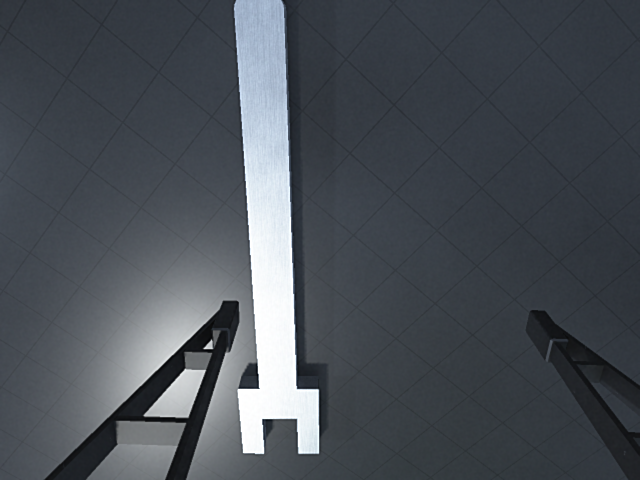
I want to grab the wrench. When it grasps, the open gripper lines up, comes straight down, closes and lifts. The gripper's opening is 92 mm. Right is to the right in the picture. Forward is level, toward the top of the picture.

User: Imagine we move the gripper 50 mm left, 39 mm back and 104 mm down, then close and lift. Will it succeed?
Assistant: No.
